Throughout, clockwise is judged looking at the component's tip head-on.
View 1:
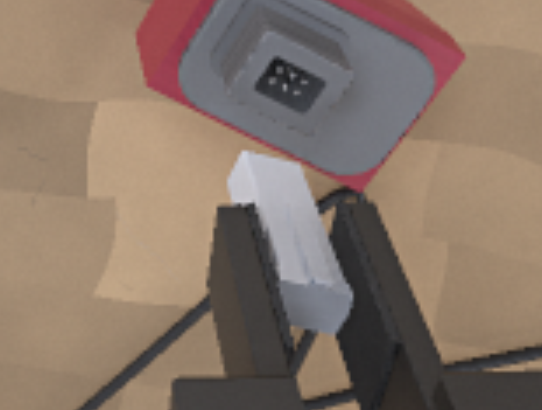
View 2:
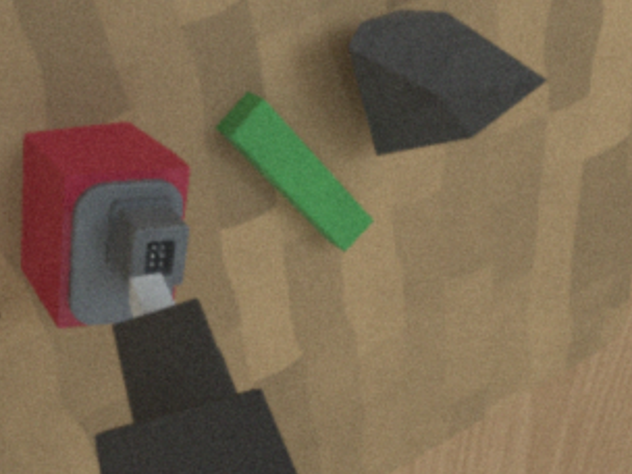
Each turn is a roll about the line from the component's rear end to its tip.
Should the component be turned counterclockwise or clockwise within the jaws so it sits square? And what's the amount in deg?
18° clockwise
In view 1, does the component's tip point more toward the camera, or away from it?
Away
